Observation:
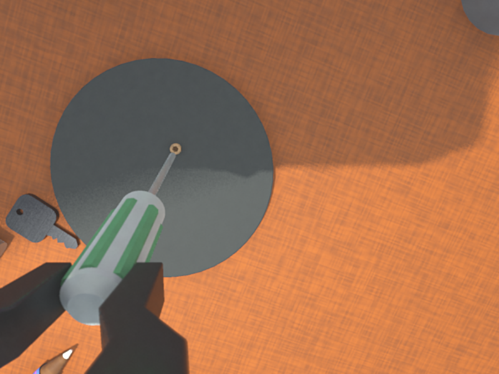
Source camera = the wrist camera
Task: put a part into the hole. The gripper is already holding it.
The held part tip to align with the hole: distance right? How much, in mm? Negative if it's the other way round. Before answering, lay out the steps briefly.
Leading end at [172, 155], hole at [175, 149]
Gap along the axis ≈ 20.6 mm
Pushed straight in, it lands at [179, 151]
Its miss has a component of 4.1 px right
Scale that way ≈ 1.83 px/mm
Offset = 4.1 / 1.83 = 2.2 mm
Answer: -2.2
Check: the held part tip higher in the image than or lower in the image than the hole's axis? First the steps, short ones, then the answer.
Leading end at [172, 155], hole at [175, 149]
Gap along the axis ≈ 20.6 mm
Pushed straight in, it lands at [179, 151]
Its miss has a component of 2.8 px down in the image
Scale that way ≈ 1.82 px/mm
Offset = 2.8 / 1.82 = 1.5 mm
Answer: lower
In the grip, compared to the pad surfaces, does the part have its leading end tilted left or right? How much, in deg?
left, 1°
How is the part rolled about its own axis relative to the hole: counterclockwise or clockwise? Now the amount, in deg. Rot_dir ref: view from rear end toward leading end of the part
Can't tell exactly from this view: probably between 9° counterclockwise and 51° counterclockwise. I'd look again from closer, or from another side.
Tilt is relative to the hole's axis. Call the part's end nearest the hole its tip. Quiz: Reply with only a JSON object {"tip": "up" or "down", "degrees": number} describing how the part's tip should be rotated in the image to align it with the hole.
{"tip": "down", "degrees": 14}
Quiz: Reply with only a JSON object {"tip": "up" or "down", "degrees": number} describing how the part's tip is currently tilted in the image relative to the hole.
{"tip": "up", "degrees": 14}
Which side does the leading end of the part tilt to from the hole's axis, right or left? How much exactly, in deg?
right, 1°
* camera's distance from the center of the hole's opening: 19.6 cm
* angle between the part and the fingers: 15°
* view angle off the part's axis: 22°
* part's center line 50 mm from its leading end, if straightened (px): [147, 167]
